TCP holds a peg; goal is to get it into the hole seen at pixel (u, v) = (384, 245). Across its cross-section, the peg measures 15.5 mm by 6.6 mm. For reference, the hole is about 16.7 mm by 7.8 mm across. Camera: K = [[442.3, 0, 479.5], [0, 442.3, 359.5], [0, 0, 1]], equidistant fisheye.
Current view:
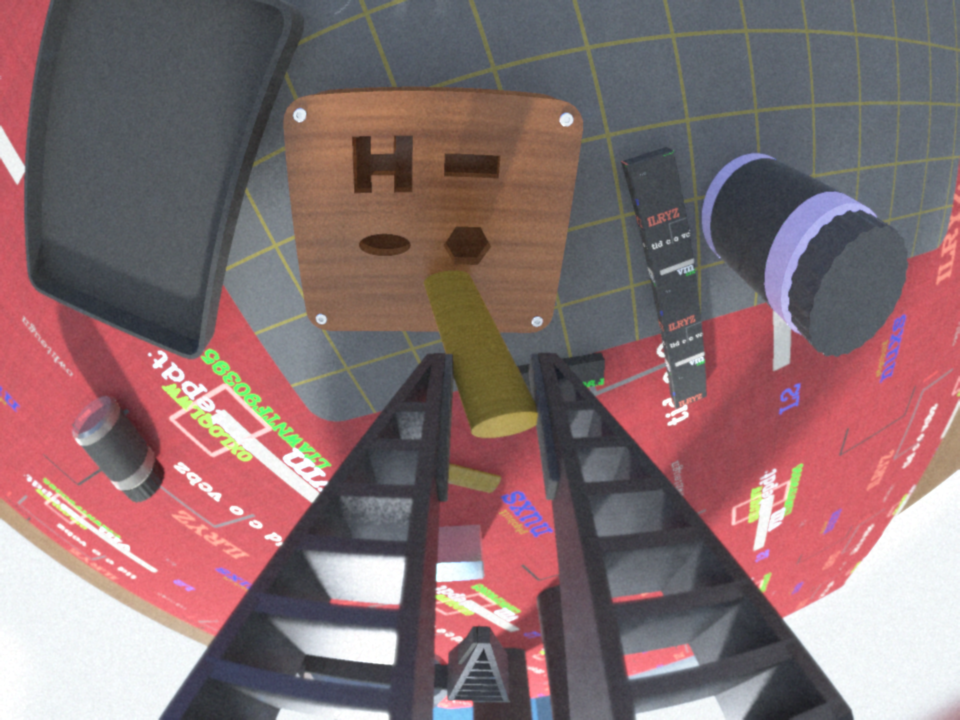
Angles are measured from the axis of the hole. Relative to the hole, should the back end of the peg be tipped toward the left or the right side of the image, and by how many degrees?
Toward the left side, 11 degrees
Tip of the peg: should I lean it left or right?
Right.
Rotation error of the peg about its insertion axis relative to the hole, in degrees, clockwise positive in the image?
-4
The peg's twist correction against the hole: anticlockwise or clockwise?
The twist correction is clockwise.
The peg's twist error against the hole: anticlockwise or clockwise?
The twist error is anticlockwise.
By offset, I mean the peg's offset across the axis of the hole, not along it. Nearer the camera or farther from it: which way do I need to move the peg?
Nearer the camera.
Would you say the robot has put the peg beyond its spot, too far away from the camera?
Yes
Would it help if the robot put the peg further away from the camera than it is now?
No
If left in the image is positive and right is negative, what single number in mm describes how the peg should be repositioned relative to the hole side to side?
+21.3 mm
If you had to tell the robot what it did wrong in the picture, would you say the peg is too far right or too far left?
I'd say it's too far right.
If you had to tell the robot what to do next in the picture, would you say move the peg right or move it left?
I'd say move it left.
